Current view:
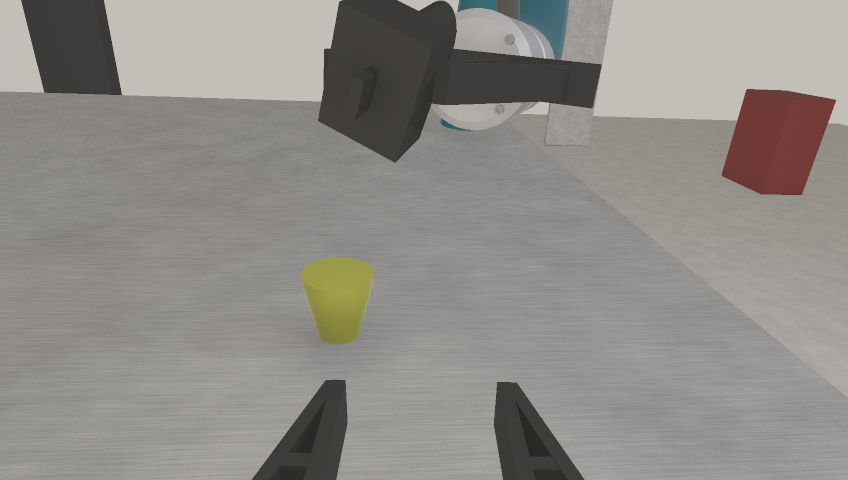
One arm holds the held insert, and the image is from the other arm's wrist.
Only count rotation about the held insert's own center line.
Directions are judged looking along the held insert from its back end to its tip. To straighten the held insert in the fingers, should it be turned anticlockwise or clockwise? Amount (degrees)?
clockwise, 19°
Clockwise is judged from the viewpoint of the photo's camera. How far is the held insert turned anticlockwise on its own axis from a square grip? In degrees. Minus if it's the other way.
-19
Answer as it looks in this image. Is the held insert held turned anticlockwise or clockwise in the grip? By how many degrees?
clockwise, 19°
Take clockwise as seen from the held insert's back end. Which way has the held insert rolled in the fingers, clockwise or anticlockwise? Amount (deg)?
anticlockwise, 19°
